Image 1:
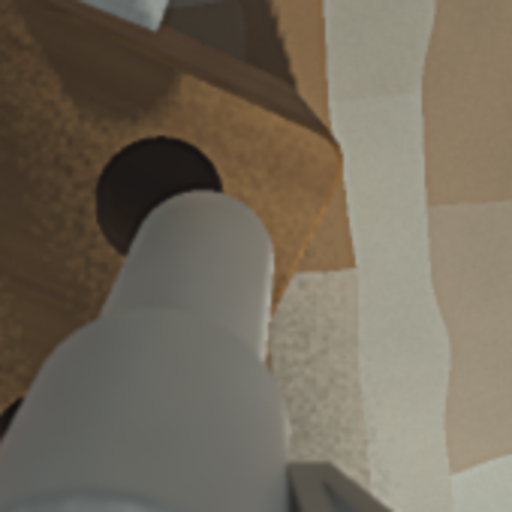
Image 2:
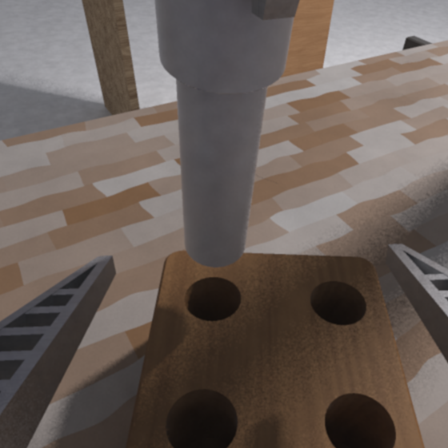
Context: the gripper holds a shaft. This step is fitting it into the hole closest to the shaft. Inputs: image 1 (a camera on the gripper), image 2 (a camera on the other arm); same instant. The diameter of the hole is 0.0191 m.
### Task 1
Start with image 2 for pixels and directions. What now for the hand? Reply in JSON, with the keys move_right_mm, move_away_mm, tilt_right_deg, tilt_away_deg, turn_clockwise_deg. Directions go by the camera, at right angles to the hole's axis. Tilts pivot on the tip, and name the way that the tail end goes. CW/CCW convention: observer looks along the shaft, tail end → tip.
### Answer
{"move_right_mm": -1.2, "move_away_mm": -5.9, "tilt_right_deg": -2, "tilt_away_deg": 8, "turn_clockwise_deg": 0}
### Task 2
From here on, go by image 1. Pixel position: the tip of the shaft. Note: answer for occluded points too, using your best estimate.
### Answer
(203, 257)
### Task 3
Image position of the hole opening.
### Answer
(159, 202)
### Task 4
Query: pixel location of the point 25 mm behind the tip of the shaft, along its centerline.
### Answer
(188, 315)
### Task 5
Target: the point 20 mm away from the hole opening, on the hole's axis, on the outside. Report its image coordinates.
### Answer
(166, 239)
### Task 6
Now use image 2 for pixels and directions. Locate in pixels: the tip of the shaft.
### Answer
(215, 246)
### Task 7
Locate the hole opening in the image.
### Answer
(212, 298)
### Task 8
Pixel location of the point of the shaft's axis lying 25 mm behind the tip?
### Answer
(217, 189)
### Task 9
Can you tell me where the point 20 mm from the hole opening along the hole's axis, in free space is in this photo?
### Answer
(211, 256)
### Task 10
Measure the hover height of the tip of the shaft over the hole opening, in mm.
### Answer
18.6 mm
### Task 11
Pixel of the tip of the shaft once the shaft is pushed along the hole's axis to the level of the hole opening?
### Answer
(216, 284)
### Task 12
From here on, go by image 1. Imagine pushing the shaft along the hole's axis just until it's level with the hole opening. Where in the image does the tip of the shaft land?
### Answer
(194, 222)
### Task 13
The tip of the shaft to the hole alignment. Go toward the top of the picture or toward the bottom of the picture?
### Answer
up
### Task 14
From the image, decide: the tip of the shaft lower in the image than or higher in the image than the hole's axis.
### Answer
lower
